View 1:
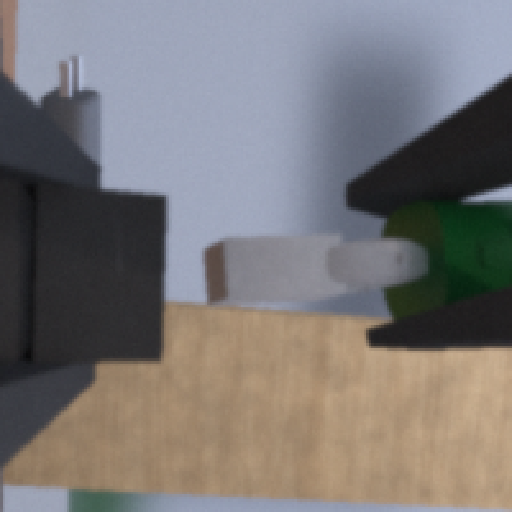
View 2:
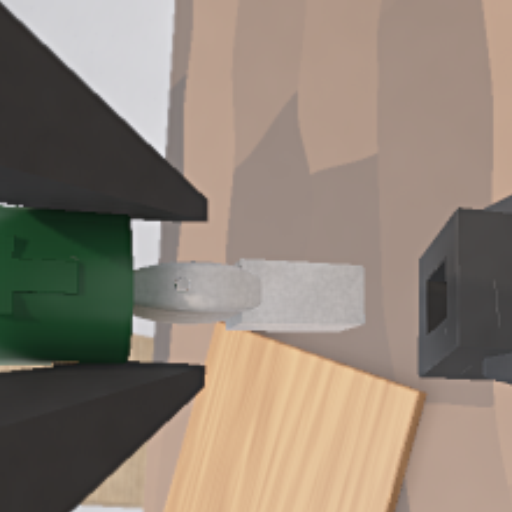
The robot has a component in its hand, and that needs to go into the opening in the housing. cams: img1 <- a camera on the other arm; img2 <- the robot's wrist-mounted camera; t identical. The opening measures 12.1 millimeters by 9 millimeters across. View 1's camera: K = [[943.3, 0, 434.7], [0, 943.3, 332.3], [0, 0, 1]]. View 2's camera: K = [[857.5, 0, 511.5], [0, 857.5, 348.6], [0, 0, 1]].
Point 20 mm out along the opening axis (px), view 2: (300, 287)
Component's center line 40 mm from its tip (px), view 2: (46, 289)
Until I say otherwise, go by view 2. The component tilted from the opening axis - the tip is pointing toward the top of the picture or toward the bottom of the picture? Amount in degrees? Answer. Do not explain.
Up, 2 degrees
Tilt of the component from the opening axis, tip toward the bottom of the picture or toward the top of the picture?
Up
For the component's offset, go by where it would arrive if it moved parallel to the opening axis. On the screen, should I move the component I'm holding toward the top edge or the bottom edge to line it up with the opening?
top
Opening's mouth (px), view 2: (435, 297)
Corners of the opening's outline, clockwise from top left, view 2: (445, 256), (445, 316), (425, 335), (426, 280)
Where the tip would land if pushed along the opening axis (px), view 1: (128, 269)
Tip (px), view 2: (352, 300)
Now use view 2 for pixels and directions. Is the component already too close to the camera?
No
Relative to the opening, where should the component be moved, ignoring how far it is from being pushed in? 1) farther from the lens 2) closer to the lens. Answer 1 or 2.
2
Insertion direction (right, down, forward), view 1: [-0.79, 0.00, -0.61]
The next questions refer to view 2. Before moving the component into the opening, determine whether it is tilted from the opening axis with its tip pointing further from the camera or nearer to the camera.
Further
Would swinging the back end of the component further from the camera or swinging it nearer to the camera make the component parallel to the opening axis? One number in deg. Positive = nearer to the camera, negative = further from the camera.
-10
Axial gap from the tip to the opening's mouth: 12.3 mm
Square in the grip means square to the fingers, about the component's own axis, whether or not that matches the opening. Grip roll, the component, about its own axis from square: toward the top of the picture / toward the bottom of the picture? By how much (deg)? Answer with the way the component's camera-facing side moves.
Up, 9 degrees
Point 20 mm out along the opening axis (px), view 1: (270, 281)
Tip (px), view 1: (215, 273)
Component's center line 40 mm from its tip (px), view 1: (461, 263)
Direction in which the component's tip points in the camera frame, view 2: [0.87, 0.01, 0.48]
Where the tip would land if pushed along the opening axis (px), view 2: (432, 306)
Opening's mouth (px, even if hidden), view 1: (133, 275)
